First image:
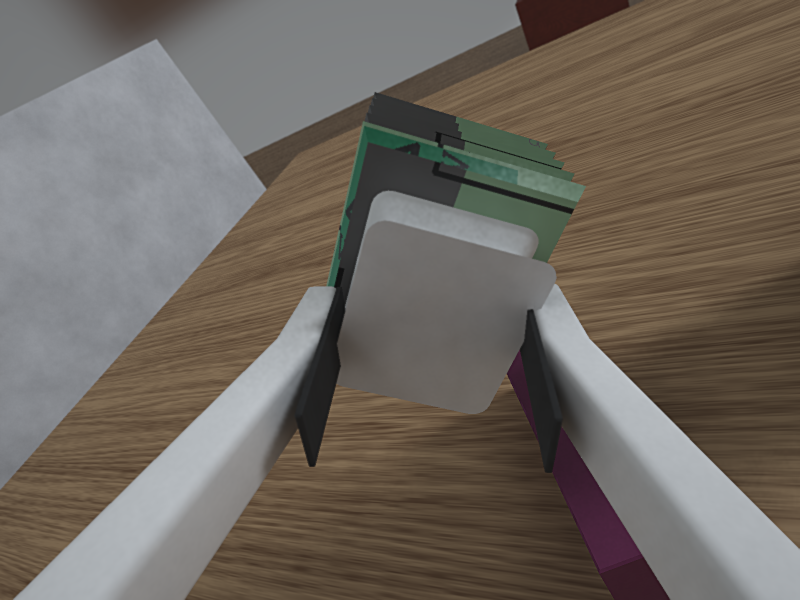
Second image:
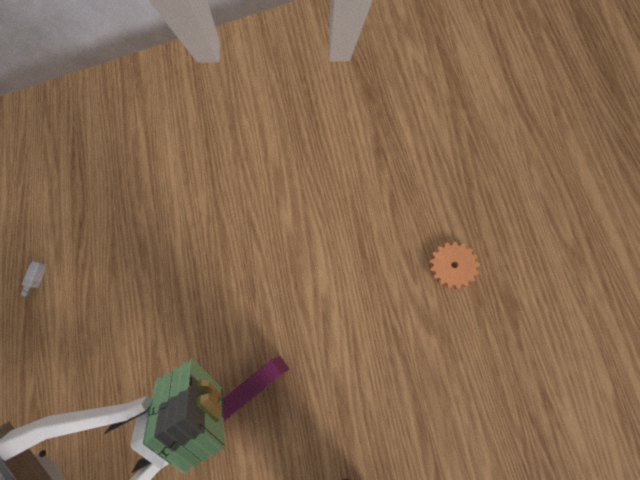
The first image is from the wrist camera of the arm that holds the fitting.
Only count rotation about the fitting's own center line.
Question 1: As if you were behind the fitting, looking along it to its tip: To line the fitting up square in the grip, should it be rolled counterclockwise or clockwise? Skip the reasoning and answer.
Counterclockwise

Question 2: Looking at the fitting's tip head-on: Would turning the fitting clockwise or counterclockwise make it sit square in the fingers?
Clockwise

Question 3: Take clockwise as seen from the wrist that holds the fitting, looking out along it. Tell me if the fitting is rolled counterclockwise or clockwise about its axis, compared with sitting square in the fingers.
Clockwise
